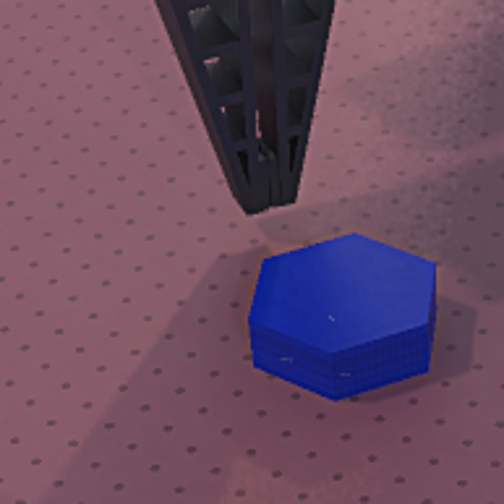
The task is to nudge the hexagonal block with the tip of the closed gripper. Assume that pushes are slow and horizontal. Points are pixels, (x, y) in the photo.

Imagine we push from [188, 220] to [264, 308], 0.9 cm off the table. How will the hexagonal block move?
It slides, and turns counterclockwise by about 20° (seen from above).
